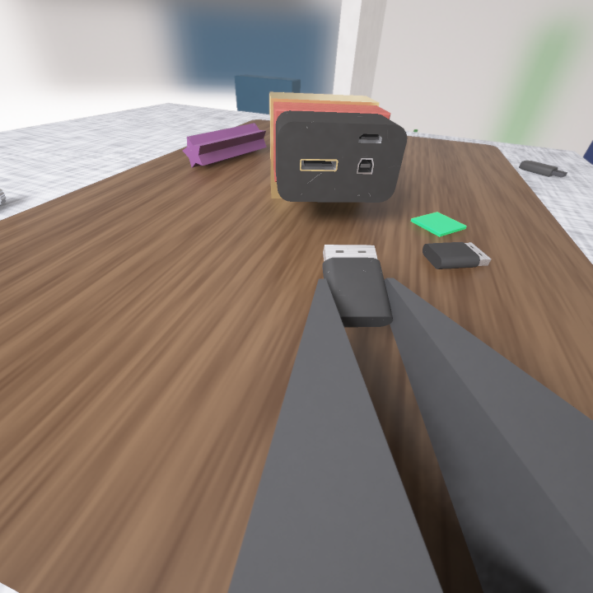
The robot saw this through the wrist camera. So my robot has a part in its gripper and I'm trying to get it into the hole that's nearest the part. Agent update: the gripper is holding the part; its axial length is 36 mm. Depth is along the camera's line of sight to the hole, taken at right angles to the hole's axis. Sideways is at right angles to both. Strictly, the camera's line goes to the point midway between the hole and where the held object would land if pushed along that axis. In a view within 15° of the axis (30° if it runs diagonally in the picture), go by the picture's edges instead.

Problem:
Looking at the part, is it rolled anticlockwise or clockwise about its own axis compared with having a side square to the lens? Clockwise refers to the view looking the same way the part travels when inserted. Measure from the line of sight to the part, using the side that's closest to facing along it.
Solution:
Clockwise

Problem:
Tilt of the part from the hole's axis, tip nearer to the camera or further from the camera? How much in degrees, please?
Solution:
17° nearer

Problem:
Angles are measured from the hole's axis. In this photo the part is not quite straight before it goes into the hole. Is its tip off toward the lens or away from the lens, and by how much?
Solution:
Toward the lens, 17°

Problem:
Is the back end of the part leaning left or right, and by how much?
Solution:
Left, 10°

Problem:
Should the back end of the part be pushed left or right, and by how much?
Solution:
Right, 10°

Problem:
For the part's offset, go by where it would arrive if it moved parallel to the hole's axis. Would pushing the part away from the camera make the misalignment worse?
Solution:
Yes

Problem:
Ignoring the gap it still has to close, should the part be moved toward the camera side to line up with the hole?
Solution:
Yes

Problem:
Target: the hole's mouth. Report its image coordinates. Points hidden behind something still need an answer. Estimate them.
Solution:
(318, 165)

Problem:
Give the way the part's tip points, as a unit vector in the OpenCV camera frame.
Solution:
[-0.05, -0.85, 0.52]

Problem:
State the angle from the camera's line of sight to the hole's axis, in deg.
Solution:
18

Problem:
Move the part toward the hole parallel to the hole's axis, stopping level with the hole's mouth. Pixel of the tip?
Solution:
(319, 180)

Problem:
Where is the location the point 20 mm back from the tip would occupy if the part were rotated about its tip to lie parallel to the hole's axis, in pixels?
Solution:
(359, 274)
